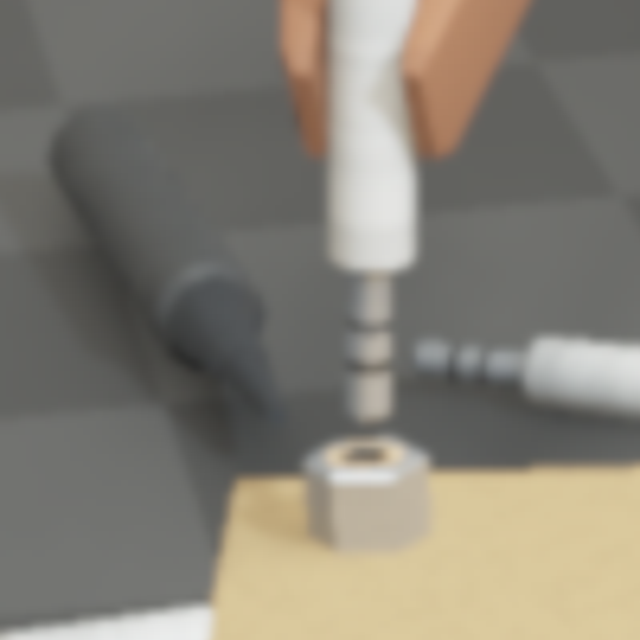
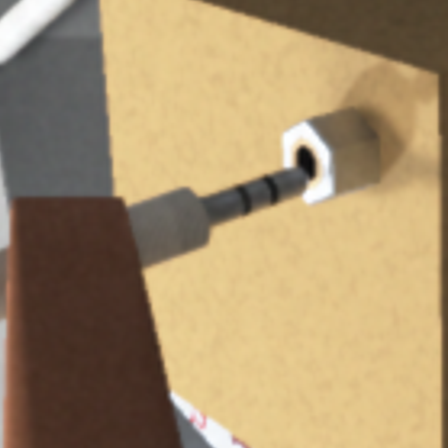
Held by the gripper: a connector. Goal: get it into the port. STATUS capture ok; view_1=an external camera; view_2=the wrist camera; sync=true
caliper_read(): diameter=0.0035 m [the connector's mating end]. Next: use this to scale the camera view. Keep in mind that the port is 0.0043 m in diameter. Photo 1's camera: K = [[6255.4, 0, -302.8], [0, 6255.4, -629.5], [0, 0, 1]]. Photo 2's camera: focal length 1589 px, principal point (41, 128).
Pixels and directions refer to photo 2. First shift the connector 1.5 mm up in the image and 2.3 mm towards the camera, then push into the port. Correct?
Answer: Not yet. That move goes the wrong way. Swing the connector's rear end 3° up in the image and 4° towards the camera, pivoting on its tip. Move the connector 1.5 mm up in the image and 2.3 mm away from the camera. Then slide it straight in.

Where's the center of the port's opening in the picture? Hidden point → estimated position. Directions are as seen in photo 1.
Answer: (364, 456)

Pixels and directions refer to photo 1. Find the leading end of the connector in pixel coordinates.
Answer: (369, 414)

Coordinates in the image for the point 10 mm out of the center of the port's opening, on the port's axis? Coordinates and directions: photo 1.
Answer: (356, 340)

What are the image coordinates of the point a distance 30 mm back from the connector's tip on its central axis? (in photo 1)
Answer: (371, 70)

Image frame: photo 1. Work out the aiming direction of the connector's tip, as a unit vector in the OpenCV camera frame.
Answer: [0.02, 0.98, 0.21]

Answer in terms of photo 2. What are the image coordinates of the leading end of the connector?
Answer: (302, 178)

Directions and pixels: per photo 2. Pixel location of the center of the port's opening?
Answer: (306, 163)

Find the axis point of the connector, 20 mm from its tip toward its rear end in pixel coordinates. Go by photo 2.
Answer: (144, 234)

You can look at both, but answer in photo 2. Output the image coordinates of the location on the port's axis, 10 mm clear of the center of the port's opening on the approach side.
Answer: (232, 184)

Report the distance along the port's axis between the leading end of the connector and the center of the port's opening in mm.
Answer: 2.7 mm

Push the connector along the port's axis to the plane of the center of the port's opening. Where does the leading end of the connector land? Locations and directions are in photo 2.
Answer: (321, 173)

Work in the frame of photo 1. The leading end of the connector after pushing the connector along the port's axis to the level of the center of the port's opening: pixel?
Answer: (371, 445)
